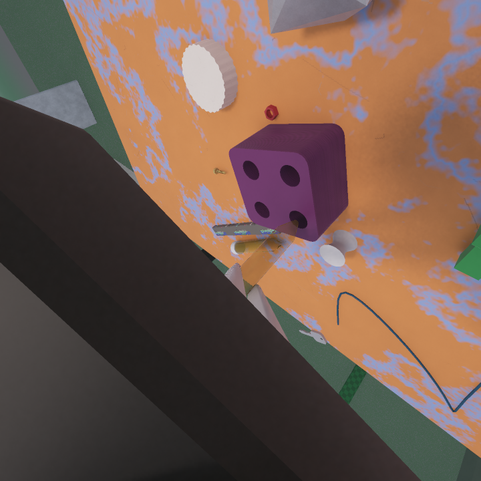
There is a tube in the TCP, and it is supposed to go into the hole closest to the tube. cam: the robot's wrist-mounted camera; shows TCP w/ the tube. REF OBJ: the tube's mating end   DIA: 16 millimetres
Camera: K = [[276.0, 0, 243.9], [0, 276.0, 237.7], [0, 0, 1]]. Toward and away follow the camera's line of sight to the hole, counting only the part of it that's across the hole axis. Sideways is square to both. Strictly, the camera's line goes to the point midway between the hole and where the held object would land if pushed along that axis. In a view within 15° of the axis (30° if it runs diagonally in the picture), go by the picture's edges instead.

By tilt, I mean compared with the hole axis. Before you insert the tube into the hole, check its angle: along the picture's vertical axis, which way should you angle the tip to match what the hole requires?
Down
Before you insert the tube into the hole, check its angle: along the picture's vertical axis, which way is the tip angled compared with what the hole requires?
Up
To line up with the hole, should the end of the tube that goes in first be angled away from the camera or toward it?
away
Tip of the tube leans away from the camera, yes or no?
No
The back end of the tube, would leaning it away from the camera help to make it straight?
No
